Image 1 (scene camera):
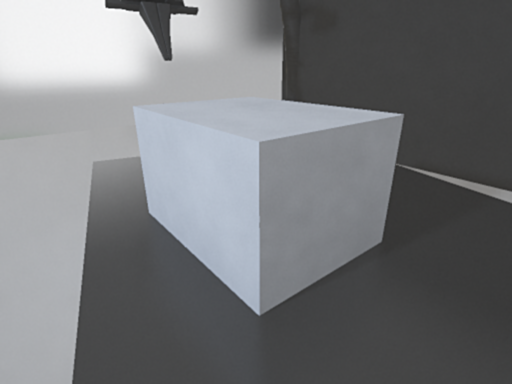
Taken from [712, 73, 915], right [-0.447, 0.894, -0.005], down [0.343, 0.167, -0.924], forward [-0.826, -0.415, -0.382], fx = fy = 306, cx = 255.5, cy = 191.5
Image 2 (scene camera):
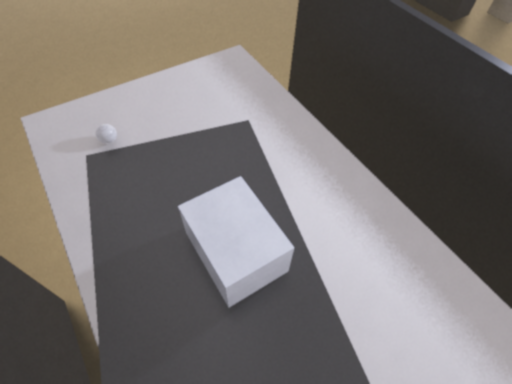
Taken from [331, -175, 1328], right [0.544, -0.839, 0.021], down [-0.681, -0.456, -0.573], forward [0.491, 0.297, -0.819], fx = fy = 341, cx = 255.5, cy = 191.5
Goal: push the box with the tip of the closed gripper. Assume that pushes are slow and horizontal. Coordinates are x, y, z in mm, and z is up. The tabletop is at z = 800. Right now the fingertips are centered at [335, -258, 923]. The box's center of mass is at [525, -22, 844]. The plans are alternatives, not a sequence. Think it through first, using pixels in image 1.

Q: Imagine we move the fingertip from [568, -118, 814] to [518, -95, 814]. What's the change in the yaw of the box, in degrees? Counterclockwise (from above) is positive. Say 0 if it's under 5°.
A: Center of mass: [254, 172]
Path: [119, 207] to [184, 190]
Looking along the push, its line passes 69 mm left of the center of mass.
Pushing on the left turns it clockwise.
Answer: -17

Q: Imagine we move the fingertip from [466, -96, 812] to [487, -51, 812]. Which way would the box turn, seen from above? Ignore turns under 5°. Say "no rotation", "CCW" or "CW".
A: Center of mass: [254, 172]
Path: [215, 174] to [245, 188]
Looking along the push, its line passes 22 mm left of the center of mass.
Pushing on the left turns it clockwise.
Answer: CW
